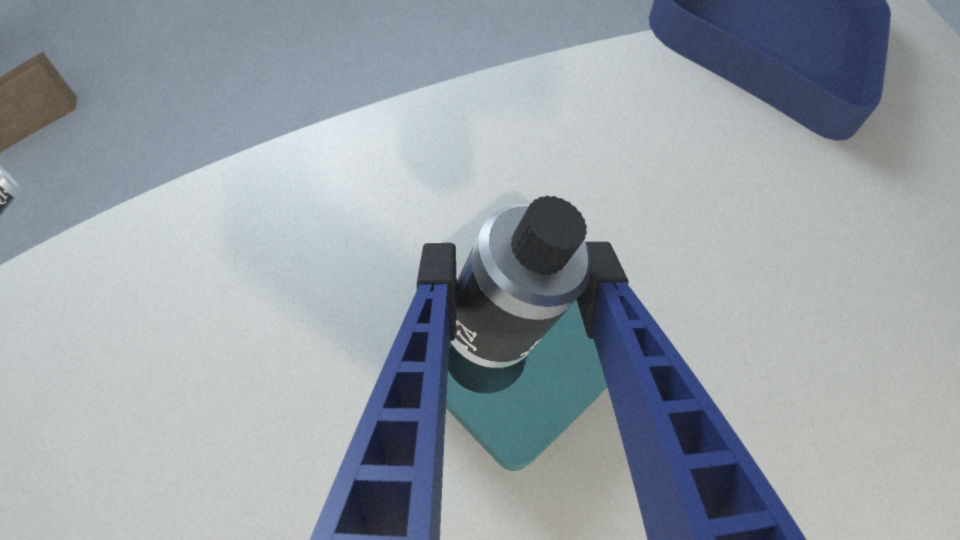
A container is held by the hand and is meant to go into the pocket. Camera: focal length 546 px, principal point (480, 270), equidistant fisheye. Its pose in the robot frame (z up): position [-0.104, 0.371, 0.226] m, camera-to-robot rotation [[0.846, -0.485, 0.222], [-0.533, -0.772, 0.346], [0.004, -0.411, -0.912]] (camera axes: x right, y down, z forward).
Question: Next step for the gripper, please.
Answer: Tilt the container's back end 15° left and 8° closer to the camera, pivoting on its leading end. Shift the container 0.7 mm left and 2.0 mm farther from the camera. Then guide it straight in.

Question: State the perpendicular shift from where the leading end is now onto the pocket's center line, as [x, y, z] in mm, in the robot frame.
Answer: [0.6, 2.1, 0.0]

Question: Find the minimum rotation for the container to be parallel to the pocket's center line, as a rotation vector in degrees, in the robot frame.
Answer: [-2, -17, 0]

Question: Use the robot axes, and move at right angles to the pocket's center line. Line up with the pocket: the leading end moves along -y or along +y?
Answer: +y
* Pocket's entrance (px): (485, 353)
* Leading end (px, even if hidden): (489, 324)
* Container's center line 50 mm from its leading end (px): (545, 239)
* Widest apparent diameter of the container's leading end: 83 px
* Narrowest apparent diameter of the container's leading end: 72 px
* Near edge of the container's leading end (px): (488, 363)
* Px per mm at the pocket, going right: 2.5
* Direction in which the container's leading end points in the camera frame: [-0.27, 0.51, 0.82]
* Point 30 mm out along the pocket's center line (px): (487, 329)
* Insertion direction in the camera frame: [0.00, 0.41, 0.91]
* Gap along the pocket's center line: 41.5 mm
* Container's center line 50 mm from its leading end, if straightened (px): (493, 257)
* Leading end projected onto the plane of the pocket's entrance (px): (487, 358)
